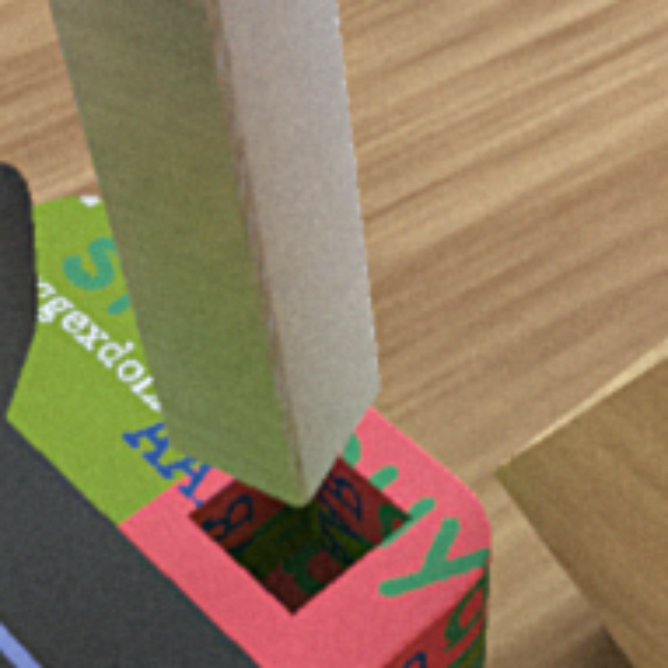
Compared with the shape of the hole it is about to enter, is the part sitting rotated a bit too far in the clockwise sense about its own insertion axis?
No
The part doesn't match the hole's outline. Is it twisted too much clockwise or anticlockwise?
anticlockwise
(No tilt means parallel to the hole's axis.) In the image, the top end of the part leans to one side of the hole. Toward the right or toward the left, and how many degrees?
Toward the left, 3.7°
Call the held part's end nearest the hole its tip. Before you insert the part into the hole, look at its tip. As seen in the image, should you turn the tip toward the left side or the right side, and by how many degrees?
The left side, 3.7 degrees
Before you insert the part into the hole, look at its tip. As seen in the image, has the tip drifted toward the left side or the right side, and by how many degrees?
The right side, 3.7 degrees
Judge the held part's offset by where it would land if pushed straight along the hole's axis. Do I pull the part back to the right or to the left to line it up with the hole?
right
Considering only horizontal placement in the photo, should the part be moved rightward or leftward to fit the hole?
It should be moved rightward.
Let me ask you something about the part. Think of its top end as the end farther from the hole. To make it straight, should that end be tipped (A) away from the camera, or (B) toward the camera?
A
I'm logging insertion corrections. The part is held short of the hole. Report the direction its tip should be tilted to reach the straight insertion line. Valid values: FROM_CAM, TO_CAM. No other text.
TO_CAM
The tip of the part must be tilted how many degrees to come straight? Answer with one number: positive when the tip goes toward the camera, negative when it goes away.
+5.2°
